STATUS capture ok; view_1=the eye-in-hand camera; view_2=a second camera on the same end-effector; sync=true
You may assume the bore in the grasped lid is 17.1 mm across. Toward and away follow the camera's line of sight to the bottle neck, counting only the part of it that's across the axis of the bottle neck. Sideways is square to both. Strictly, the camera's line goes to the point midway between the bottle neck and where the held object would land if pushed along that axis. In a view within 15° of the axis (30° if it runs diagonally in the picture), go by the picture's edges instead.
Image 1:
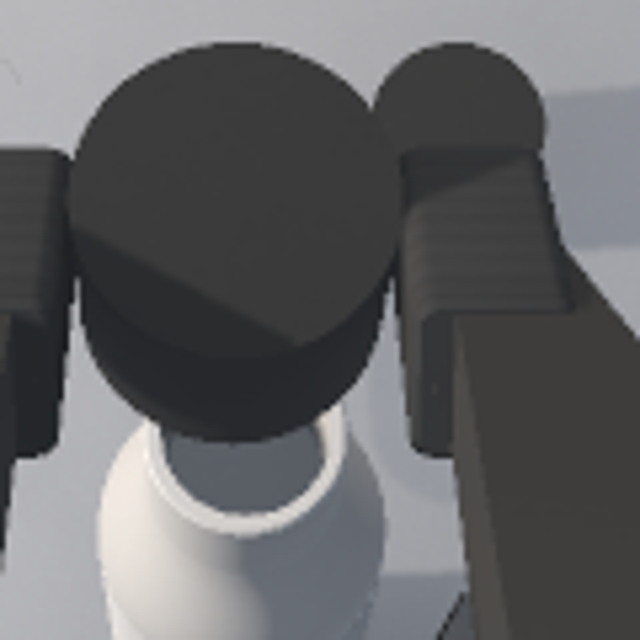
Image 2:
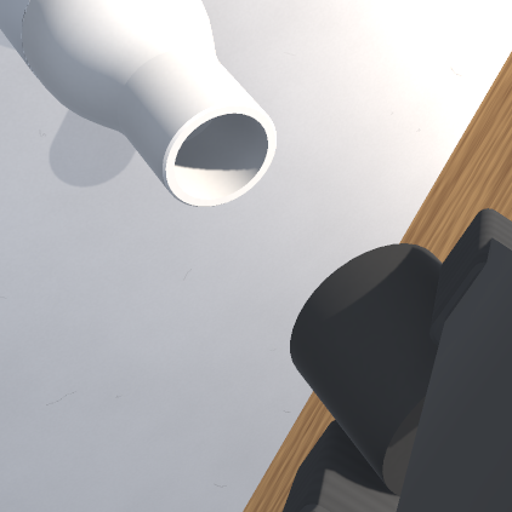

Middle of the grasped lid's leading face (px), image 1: [231, 298]
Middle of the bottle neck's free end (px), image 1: [245, 433]
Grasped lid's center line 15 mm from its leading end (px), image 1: [234, 223]
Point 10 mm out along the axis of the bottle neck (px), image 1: [246, 398]
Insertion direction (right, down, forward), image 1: [-0.01, 0.34, 0.94]
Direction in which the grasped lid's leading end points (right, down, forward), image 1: [-0.01, 0.35, 0.94]
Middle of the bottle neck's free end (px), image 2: [222, 157]
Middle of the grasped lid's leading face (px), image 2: [367, 313]
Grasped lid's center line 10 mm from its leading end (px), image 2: [414, 368]
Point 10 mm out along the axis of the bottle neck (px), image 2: [258, 200]
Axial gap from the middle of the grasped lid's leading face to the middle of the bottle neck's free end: 35.2 mm
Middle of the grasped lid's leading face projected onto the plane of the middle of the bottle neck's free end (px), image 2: [226, 149]
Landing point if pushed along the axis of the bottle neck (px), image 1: [229, 434]

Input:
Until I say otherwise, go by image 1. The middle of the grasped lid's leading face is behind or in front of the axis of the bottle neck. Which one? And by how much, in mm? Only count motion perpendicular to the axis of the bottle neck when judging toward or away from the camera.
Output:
In front, 0.1 mm

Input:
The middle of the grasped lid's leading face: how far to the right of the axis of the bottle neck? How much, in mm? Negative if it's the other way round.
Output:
-1.3

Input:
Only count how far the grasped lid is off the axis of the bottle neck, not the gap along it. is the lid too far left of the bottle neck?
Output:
yes
